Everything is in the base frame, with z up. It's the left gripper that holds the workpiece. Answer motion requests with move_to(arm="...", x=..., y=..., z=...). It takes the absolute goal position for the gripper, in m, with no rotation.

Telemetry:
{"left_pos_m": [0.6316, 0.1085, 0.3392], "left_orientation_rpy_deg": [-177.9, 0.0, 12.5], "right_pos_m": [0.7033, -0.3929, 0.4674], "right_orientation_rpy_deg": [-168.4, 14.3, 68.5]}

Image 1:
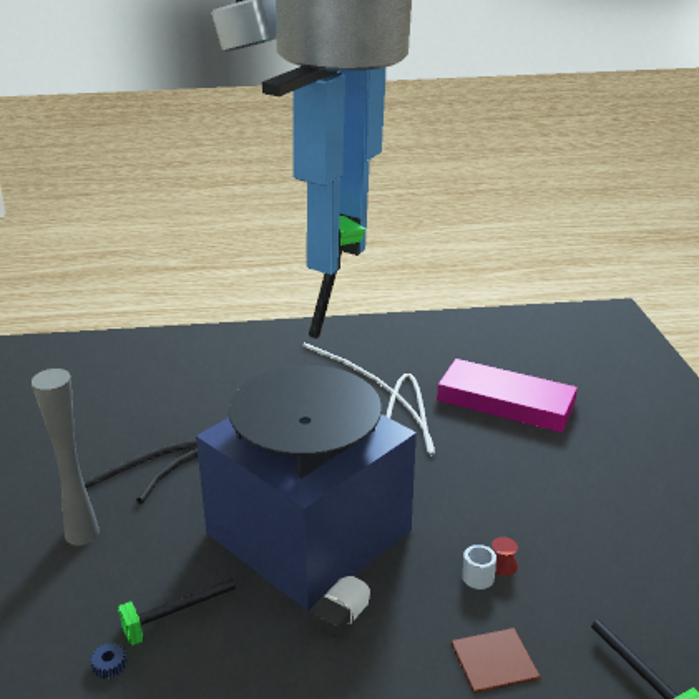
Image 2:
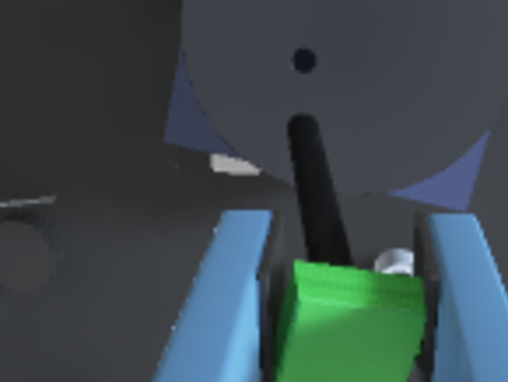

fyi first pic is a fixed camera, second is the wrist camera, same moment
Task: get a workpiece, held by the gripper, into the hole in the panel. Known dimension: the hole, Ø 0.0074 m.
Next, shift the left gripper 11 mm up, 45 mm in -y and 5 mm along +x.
move_to(arm="left", x=0.6366, y=0.0635, z=0.3502)
